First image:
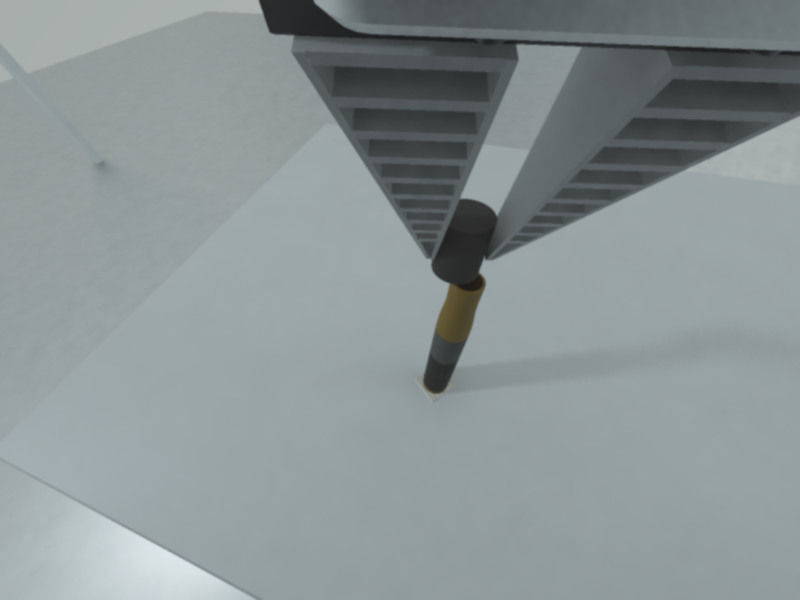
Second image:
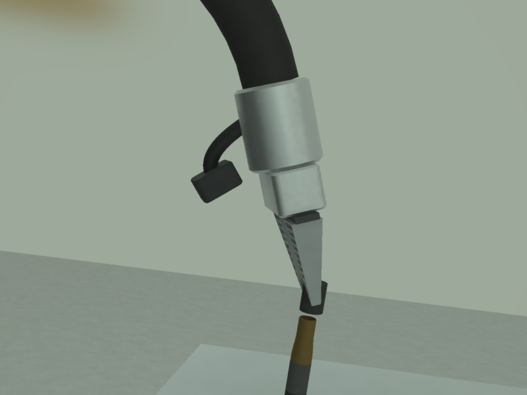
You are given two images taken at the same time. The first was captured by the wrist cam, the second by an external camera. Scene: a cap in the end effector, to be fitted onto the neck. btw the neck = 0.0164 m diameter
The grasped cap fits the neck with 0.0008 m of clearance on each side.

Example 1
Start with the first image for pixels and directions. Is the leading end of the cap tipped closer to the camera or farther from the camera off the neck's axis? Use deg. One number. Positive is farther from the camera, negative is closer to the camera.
0
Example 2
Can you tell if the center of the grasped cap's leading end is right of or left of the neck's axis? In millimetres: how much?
Left, 7.8 mm
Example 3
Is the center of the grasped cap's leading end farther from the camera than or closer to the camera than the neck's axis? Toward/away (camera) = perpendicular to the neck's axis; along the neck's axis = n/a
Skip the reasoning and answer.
Farther
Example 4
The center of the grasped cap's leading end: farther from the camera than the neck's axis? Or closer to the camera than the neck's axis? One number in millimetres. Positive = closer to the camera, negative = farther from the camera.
-1.5
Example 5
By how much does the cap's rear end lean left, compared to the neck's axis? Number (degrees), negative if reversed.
0
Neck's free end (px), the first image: (468, 280)
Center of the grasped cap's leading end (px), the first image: (454, 267)
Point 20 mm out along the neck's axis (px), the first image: (479, 248)
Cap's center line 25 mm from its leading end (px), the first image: (466, 222)
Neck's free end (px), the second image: (307, 318)
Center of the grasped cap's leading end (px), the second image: (310, 311)
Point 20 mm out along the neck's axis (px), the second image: (311, 297)
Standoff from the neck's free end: 4.7 mm
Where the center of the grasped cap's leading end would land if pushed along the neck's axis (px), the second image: (310, 316)
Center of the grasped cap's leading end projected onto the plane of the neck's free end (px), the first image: (453, 273)
